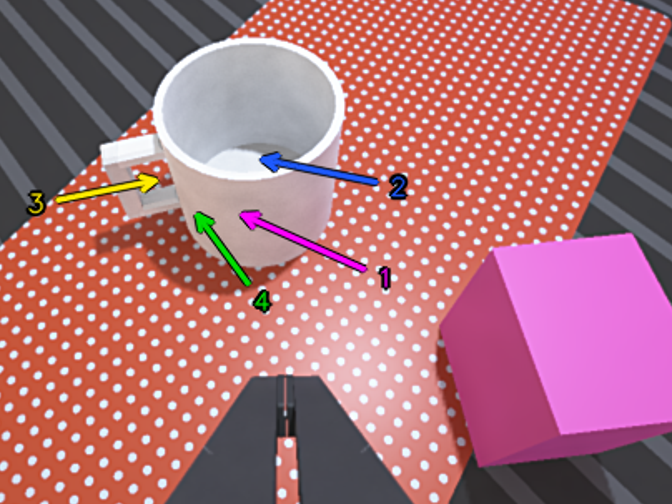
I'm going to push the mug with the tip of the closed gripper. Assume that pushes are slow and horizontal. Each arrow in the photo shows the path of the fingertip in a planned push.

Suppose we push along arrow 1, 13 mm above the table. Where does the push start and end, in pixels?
From [363, 269] to [243, 215]

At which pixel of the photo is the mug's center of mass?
[244, 167]

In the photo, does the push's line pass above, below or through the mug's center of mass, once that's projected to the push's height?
Below it

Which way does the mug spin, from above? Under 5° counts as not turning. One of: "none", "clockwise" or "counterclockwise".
clockwise
